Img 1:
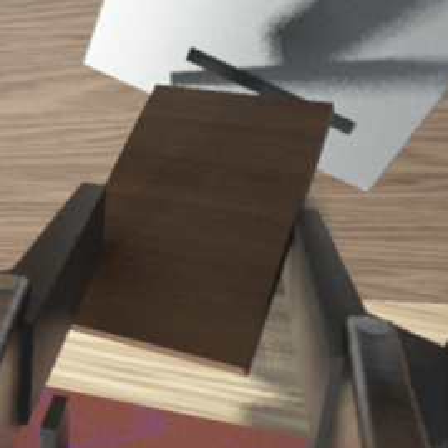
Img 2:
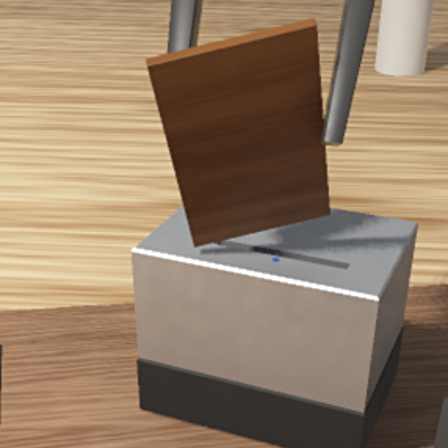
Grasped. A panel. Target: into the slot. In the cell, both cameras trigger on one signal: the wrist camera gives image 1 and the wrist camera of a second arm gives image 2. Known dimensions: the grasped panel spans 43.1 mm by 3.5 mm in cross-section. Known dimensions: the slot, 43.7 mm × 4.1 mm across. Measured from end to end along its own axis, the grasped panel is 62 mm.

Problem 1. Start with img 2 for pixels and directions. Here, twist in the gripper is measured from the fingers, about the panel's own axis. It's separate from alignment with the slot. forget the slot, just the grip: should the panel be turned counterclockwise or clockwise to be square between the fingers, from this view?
clockwise
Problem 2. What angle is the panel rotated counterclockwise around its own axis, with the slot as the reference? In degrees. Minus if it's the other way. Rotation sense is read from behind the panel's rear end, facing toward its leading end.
31
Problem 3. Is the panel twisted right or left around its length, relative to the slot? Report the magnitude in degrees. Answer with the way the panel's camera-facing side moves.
Right, 31 degrees
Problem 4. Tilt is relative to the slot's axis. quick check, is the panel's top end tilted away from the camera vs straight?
no
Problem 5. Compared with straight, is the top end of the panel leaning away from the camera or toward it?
Toward
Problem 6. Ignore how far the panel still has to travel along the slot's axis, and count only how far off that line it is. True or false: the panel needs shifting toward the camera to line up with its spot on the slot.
True
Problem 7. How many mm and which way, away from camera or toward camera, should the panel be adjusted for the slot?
2.1 mm toward the camera.
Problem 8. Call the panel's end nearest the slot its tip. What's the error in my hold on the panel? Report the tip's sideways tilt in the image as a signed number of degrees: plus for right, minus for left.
8°
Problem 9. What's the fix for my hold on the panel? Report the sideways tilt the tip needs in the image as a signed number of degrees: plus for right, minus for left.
-8°
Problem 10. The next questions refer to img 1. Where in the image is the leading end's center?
[241, 97]
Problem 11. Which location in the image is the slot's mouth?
[272, 92]
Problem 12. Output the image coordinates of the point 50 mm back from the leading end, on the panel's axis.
[161, 287]
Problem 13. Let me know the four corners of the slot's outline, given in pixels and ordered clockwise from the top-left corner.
[191, 46], [358, 123], [349, 135], [184, 60]
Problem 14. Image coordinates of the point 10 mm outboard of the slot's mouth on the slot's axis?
[266, 115]
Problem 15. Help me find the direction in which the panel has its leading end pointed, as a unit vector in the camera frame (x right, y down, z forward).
[0.33, -0.81, 0.48]
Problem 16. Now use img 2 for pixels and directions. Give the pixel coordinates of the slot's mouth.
[280, 253]
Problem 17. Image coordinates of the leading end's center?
[261, 227]
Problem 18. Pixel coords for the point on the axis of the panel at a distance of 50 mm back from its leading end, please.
[237, 85]
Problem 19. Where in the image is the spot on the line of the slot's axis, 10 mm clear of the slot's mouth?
[282, 224]
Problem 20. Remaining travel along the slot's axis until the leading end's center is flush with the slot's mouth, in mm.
7.5 mm
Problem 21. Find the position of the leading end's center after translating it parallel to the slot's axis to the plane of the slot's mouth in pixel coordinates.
[260, 249]
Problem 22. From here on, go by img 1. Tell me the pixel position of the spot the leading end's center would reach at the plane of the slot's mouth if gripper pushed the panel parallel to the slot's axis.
[246, 80]
